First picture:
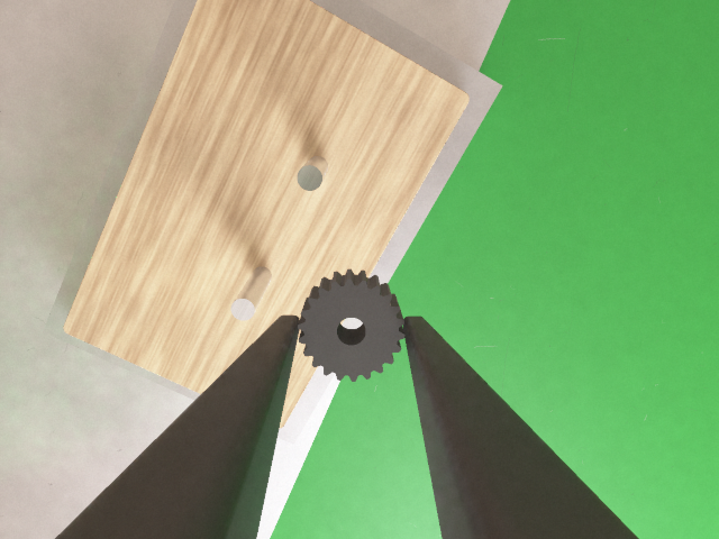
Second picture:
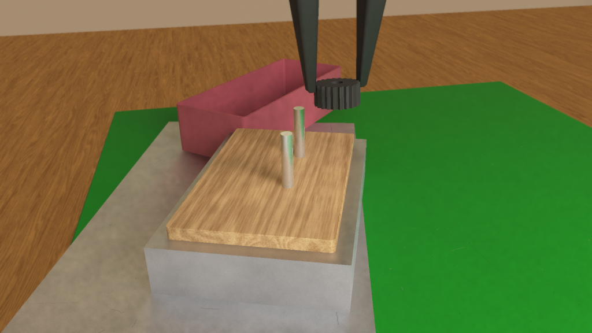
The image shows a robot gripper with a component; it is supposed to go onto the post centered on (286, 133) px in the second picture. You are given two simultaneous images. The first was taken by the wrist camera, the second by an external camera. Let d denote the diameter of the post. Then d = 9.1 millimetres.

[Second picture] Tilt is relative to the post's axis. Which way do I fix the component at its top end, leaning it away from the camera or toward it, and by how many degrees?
Toward the camera, 5°
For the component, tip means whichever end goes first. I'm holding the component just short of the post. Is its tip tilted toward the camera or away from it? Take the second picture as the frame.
Toward the camera.
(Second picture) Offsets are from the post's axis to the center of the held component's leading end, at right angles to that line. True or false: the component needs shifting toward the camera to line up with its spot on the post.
True
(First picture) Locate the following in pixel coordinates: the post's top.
(242, 309)
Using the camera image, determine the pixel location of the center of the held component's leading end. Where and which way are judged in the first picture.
(351, 316)
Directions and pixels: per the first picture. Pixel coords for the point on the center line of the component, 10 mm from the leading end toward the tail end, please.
(351, 325)
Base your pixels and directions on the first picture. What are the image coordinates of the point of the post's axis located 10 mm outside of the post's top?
(237, 319)
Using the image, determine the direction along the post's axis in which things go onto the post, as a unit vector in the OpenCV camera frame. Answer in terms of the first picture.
[-0.01, -0.28, 0.96]
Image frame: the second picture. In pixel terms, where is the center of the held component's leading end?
(337, 104)
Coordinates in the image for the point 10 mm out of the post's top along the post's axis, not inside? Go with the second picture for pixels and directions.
(286, 120)
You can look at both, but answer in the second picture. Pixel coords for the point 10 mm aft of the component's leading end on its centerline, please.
(336, 91)
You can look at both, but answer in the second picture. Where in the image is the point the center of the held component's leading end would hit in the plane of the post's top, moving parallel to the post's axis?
(336, 124)
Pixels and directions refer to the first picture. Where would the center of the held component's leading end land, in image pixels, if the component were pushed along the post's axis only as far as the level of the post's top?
(351, 300)
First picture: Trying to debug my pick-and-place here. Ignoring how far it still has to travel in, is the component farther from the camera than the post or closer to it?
Closer
